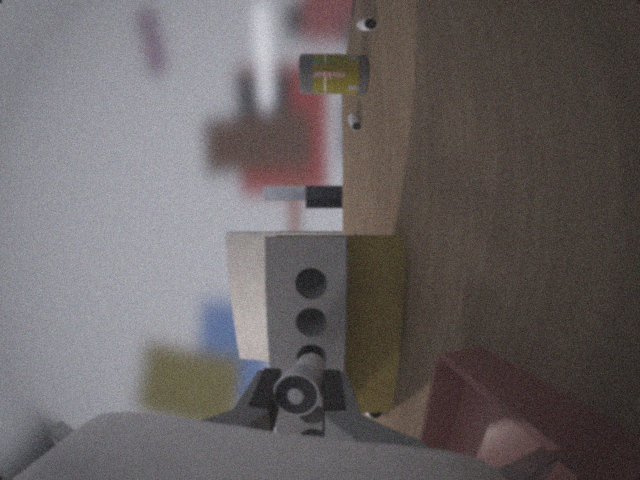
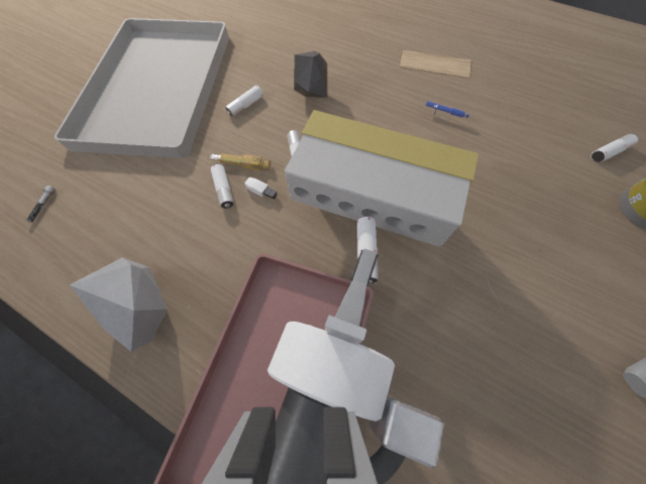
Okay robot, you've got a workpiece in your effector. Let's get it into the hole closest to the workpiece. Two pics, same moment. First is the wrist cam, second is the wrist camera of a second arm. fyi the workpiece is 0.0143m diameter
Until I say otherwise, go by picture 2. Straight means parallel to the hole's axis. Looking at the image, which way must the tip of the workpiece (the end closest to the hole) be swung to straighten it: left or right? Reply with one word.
right
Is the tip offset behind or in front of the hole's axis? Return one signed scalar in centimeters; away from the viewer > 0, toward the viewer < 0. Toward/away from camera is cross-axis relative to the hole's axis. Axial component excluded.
0.00
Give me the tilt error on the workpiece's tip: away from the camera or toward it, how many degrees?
Away from the camera, 4°
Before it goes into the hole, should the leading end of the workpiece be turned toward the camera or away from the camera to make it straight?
toward
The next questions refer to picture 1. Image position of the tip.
(311, 366)
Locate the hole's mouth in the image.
(311, 357)
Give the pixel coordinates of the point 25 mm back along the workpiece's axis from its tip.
(305, 377)
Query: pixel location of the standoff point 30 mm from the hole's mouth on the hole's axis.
(309, 389)
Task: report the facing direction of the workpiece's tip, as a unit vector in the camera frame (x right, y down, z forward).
[0.06, 0.32, 0.95]
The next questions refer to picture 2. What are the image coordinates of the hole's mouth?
(370, 214)
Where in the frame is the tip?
(366, 221)
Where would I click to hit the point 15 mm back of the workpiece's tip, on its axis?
(366, 237)
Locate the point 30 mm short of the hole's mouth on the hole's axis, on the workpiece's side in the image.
(359, 246)
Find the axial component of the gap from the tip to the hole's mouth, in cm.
0.71
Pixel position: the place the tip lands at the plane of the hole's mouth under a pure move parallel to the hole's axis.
(368, 213)
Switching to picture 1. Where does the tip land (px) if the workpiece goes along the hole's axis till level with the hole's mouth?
(311, 360)
